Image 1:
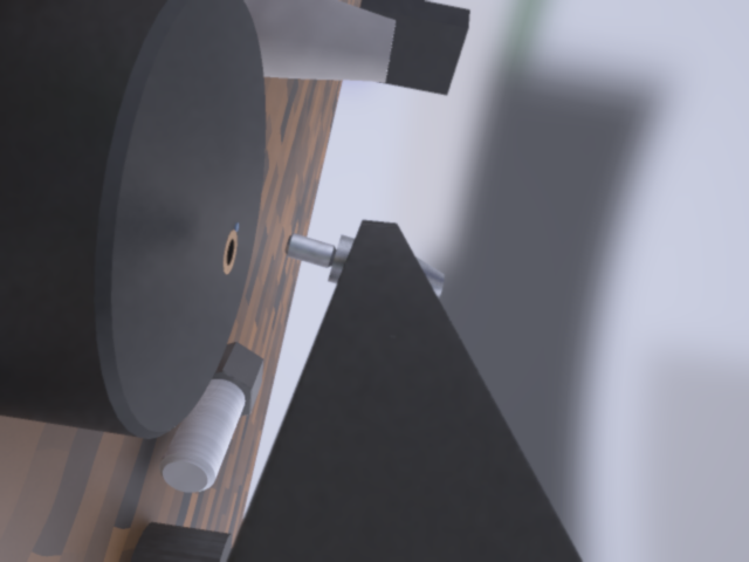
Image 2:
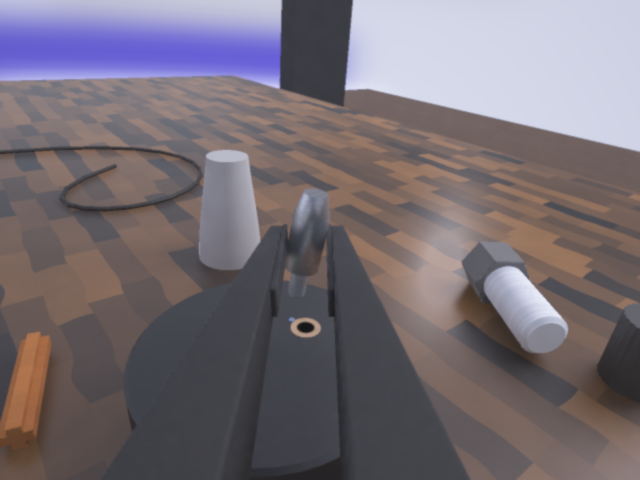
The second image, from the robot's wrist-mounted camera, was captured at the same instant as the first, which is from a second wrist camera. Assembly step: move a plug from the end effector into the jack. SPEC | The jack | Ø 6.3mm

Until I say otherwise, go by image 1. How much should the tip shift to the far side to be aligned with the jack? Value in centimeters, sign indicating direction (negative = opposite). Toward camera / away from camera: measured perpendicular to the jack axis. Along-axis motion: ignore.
+0.06
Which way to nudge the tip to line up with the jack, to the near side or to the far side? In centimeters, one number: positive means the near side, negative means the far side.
-0.06
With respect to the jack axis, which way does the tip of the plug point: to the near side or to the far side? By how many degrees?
3° to the near side
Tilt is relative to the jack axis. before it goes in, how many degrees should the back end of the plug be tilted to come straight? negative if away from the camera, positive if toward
+3°
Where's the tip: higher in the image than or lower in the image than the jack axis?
Higher
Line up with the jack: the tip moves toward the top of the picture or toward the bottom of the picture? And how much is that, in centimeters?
0.40 cm down
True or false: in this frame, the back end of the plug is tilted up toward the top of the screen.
False
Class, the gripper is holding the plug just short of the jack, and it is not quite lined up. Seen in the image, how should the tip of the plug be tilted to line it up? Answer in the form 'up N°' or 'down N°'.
down 7°
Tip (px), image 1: [287, 243]
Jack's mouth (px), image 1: [230, 252]
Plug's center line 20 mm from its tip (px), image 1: [372, 269]
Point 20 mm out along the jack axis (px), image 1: [318, 267]
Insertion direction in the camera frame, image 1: [-0.98, -0.17, -0.04]
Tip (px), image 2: [295, 294]
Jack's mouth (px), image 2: [305, 327]
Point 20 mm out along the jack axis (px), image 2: [308, 277]
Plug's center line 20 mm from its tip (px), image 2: [306, 241]
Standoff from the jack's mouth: 1.24 cm
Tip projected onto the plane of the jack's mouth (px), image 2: [294, 324]
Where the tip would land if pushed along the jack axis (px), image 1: [232, 234]
